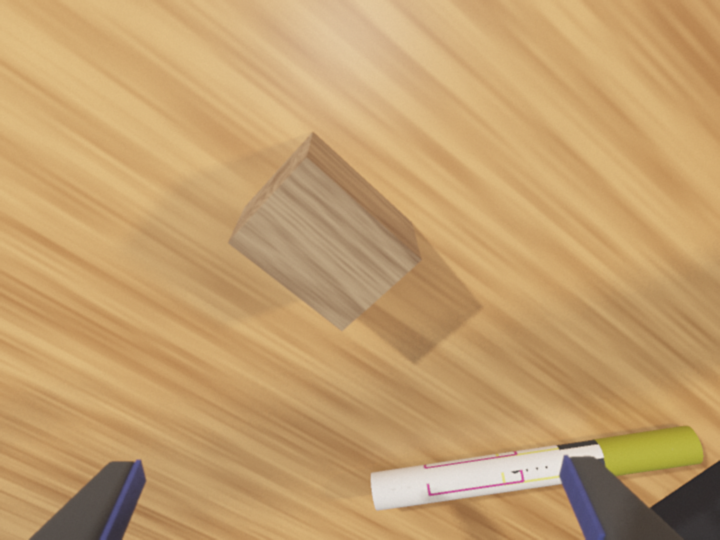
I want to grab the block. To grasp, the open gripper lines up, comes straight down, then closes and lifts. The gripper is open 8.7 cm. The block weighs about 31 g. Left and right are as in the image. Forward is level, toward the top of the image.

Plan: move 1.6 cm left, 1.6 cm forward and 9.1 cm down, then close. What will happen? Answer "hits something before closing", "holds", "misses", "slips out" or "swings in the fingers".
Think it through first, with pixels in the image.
Open fingertips: (176, 227) and (430, 226)
Their height above the table: 0.8 cm
Way in: clear.
The fingers overlap it by 2.3 cm from their tips.
Width at the pads: 5.5 cm
Once gripped, the pads press on it about 15° from head-on.
Weight: about 31 g
Center of mass: (327, 231), 0.1 cm horizontally from the middle of where it's gripped
The pads can hold that.
Answer: holds
